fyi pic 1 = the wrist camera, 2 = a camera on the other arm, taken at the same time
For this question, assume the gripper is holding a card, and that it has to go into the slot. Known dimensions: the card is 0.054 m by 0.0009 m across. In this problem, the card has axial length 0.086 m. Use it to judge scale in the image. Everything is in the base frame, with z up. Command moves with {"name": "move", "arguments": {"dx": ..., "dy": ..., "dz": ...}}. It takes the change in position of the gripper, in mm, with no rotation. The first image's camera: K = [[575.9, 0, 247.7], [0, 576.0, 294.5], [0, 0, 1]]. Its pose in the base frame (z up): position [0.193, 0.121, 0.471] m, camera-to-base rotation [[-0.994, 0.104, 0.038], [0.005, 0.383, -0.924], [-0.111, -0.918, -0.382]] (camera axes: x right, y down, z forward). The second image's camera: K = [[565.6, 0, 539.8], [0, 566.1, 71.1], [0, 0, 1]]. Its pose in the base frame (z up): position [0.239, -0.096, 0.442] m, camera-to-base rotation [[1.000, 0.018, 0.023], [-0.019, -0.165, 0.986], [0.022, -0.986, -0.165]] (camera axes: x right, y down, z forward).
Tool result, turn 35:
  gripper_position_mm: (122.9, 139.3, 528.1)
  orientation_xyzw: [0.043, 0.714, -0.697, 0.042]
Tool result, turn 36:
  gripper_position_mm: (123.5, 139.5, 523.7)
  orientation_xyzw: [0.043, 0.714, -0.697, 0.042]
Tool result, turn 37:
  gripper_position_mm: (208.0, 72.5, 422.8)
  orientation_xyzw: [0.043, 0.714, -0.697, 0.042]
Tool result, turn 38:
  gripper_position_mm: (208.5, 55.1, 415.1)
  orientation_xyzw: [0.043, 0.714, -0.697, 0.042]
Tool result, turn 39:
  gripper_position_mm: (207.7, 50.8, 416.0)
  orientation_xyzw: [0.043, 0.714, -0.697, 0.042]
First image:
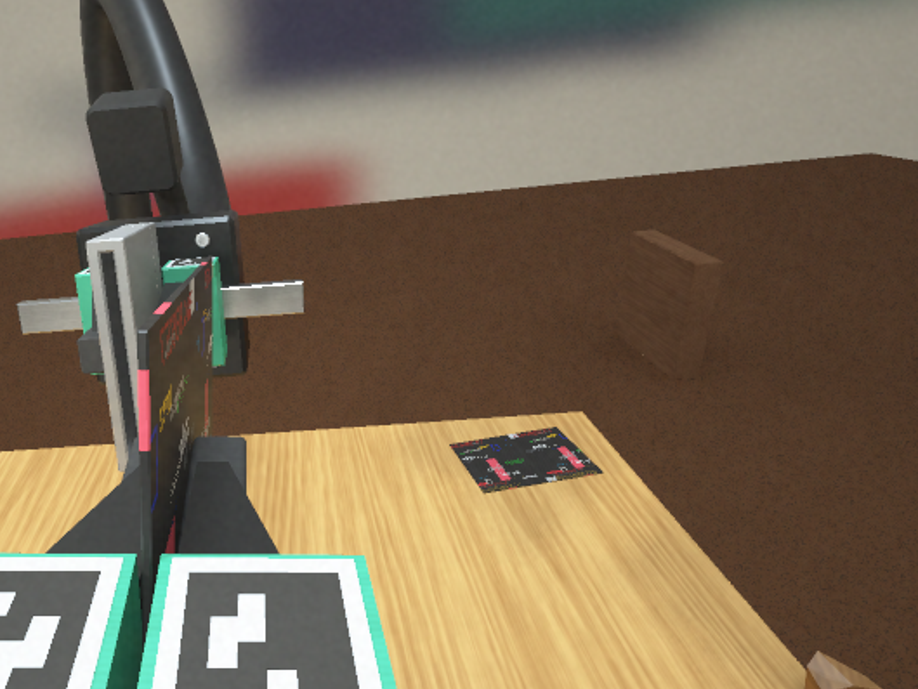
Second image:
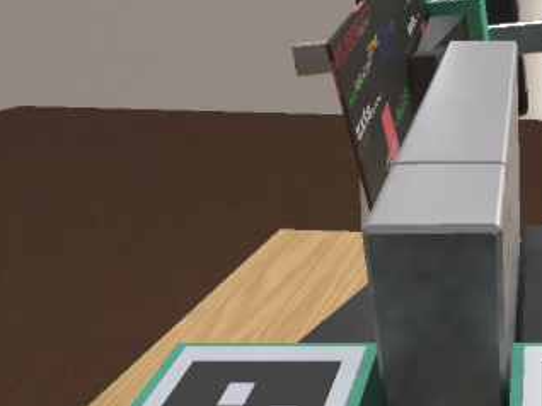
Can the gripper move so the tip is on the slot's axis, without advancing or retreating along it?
{"name": "move", "arguments": {"dx": 24.4, "dy": -0.1, "dz": 0.4}}
